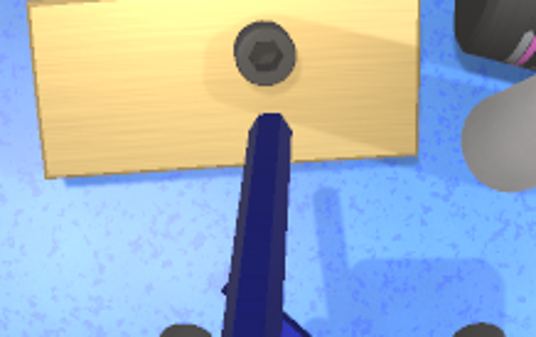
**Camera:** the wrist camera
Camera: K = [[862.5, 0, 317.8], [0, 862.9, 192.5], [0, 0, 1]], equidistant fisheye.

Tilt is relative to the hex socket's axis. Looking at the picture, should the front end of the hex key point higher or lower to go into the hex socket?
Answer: lower
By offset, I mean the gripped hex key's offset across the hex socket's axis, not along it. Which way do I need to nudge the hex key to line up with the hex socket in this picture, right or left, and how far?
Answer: Right, 4 mm
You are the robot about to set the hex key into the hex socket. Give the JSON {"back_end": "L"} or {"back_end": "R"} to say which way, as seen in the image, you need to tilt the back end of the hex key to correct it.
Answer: {"back_end": "R"}
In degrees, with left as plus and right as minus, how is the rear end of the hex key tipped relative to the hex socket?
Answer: +8°
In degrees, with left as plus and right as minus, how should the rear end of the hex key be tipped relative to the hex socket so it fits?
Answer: -8°
